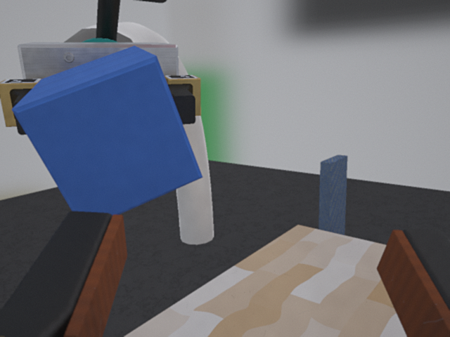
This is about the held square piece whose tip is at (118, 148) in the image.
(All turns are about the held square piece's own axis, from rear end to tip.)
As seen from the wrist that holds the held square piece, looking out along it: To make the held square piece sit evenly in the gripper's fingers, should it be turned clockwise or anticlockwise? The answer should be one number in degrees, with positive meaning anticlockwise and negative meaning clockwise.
19
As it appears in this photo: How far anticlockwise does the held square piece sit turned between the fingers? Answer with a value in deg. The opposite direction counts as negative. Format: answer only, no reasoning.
19
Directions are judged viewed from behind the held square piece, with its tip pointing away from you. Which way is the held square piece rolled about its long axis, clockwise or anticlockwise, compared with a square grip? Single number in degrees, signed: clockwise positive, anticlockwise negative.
19
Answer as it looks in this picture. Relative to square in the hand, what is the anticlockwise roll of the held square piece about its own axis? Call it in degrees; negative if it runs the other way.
19
